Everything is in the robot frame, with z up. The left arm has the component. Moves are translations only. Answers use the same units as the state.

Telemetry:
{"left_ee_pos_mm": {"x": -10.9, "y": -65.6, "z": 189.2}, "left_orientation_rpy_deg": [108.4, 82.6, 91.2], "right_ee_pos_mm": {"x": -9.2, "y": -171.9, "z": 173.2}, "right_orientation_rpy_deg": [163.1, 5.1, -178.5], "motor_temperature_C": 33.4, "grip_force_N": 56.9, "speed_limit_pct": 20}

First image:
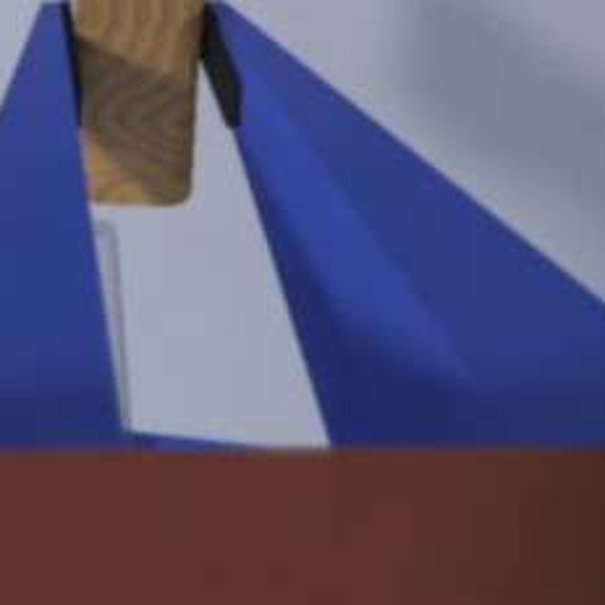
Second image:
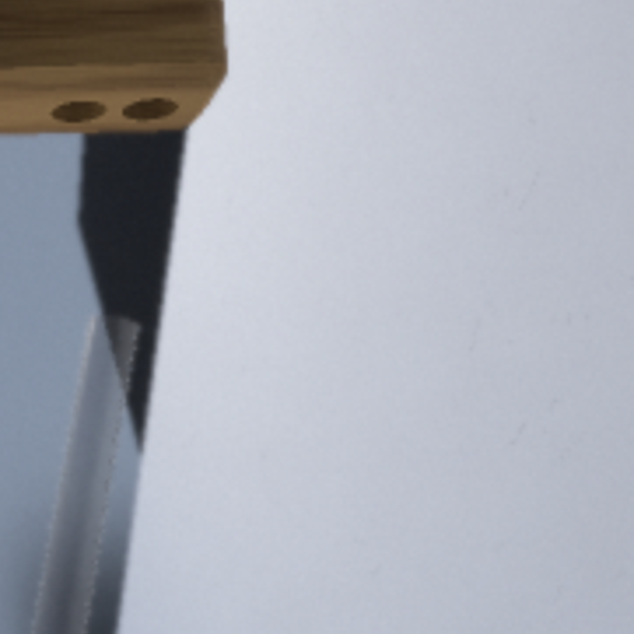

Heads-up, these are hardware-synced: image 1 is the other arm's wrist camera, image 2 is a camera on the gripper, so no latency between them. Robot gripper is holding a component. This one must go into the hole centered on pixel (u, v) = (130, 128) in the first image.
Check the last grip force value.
56.9 N

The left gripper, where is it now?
{"x": -10.9, "y": -65.6, "z": 189.2}

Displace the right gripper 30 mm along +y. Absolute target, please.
{"x": -9.2, "y": -141.9, "z": 173.2}
